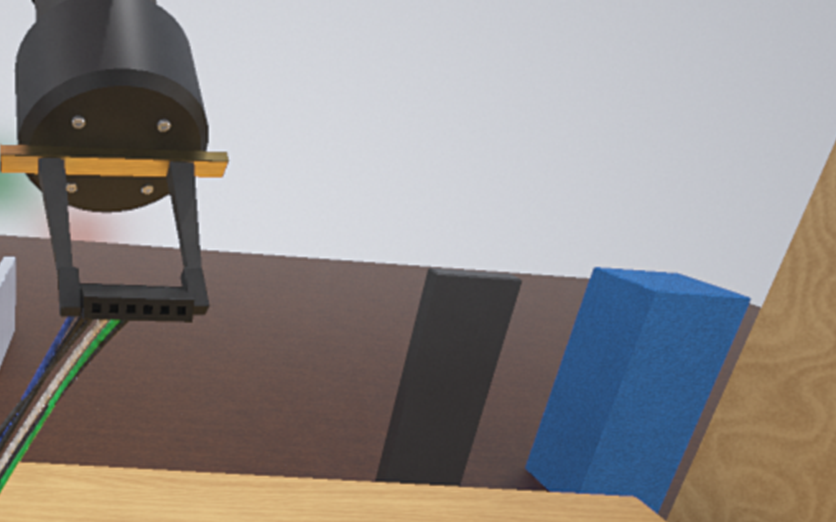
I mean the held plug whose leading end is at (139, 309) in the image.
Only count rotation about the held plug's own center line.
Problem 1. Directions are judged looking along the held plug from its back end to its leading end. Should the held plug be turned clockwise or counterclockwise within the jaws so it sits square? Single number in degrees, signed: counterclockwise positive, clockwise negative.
-2.1

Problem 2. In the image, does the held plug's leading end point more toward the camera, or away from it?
toward
